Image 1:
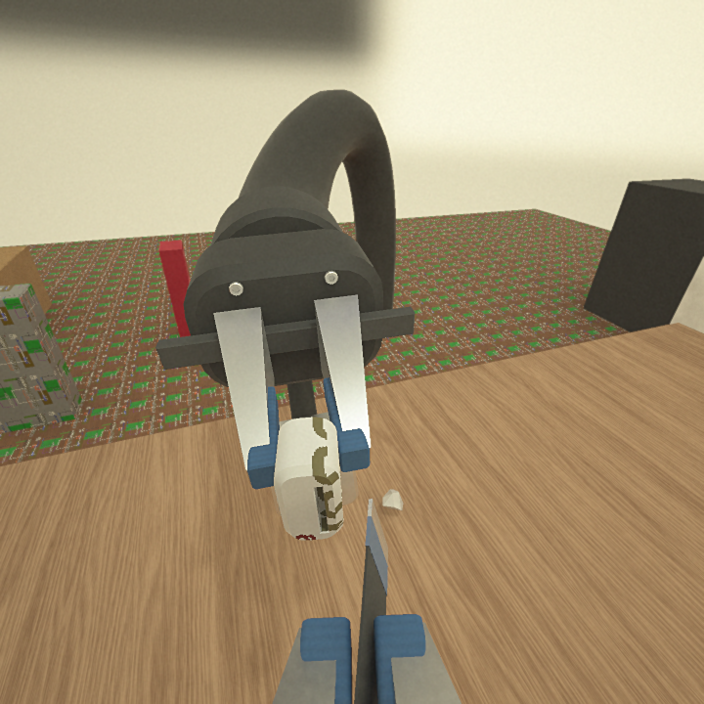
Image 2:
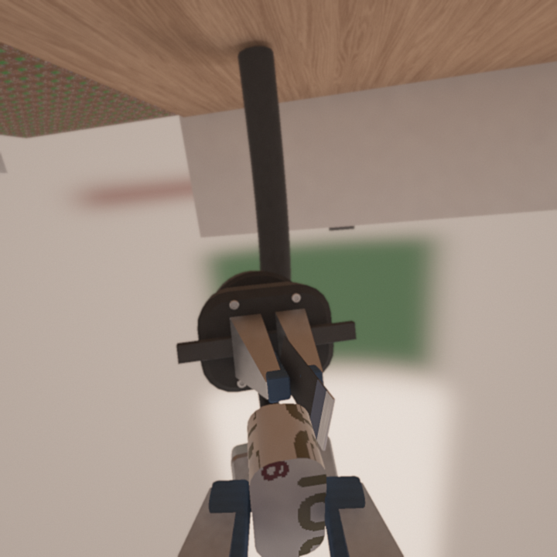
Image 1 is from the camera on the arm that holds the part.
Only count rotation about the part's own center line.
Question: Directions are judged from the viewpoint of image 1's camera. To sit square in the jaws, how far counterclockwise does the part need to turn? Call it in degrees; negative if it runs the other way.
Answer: -12.0
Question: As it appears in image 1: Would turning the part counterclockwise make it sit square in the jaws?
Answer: no
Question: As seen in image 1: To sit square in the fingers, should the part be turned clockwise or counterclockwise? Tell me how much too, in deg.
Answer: 12.0° clockwise
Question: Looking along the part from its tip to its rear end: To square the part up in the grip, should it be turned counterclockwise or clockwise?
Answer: counterclockwise
